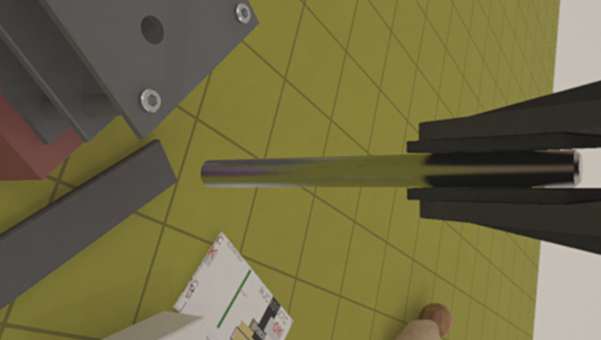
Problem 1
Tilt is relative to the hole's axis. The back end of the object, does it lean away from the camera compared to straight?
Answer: Yes

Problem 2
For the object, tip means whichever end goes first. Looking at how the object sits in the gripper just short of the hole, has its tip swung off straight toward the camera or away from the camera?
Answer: Its tip has swung 2° toward the camera.

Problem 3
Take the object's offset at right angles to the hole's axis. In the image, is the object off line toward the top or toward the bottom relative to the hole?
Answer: Toward the bottom

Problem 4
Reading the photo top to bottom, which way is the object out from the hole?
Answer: Toward the bottom

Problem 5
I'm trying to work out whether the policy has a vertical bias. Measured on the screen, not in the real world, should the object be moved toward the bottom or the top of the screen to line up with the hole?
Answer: Top
